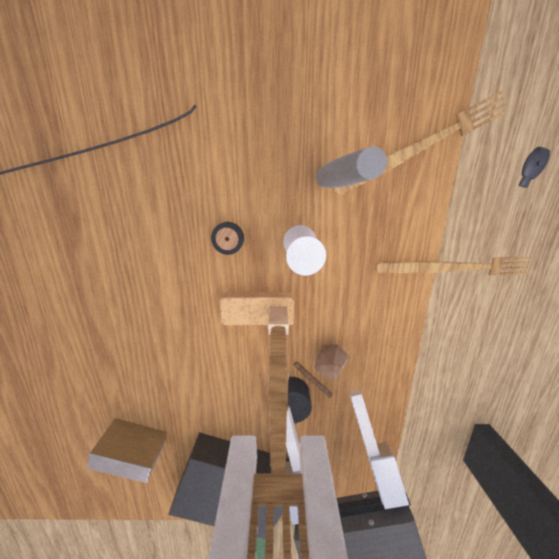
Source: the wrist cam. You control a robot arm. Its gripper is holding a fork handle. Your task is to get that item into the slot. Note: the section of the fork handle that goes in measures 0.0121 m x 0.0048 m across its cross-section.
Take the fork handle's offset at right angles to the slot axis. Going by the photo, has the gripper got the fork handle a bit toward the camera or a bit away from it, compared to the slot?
A bit toward the camera, 10.9 mm.
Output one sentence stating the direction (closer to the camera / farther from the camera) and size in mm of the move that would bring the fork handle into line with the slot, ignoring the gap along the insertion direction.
Move it 10.9 mm farther from the camera.
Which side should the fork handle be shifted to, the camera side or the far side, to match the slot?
The far side, 10.9 mm.
